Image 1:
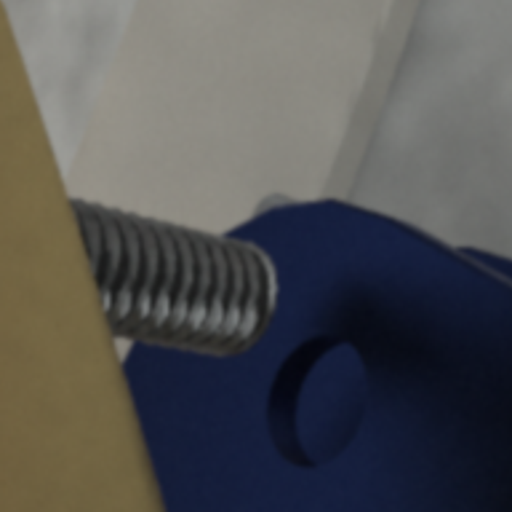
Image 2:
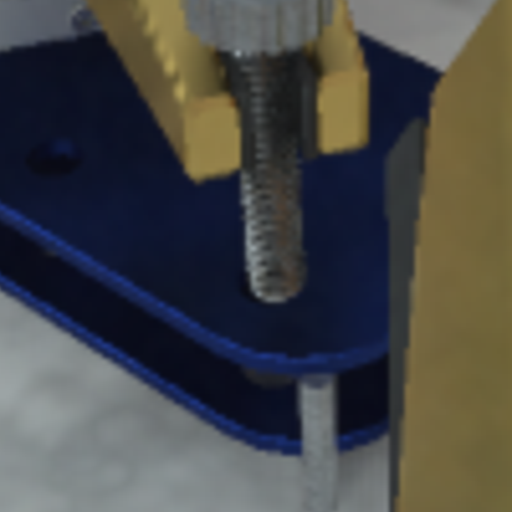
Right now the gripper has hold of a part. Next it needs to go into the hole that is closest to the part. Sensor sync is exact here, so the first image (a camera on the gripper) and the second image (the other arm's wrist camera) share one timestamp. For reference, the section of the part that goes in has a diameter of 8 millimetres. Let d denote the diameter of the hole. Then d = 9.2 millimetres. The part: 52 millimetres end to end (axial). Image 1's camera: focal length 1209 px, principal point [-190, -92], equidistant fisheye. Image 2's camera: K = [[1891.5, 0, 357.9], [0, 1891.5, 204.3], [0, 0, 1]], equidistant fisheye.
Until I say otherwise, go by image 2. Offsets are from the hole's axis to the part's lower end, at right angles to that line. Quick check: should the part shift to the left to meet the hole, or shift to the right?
It should shift to the left.
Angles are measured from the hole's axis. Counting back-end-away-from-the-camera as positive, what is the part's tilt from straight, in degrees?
2.6 degrees
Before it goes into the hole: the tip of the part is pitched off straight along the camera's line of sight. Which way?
Toward the lens
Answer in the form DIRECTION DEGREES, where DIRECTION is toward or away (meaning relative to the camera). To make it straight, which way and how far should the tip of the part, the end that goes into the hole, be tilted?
away 2.6
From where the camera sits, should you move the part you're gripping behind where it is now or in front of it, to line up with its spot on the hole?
Behind
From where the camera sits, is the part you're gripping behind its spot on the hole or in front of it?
In front
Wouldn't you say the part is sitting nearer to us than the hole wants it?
Yes
